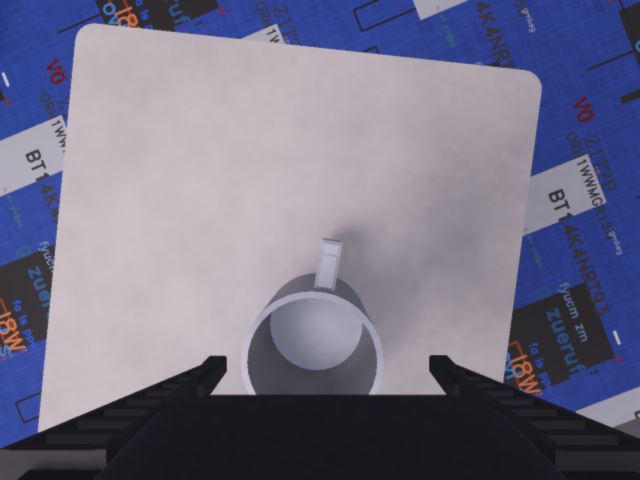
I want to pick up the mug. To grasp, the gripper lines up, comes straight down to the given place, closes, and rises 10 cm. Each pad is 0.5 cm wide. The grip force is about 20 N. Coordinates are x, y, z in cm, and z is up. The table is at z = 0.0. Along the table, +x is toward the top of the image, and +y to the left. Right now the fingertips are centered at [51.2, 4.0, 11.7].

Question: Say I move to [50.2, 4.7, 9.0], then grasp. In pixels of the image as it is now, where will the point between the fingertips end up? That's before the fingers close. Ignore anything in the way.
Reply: [312, 362]

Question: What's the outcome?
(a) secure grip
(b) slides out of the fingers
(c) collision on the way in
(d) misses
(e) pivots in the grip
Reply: d
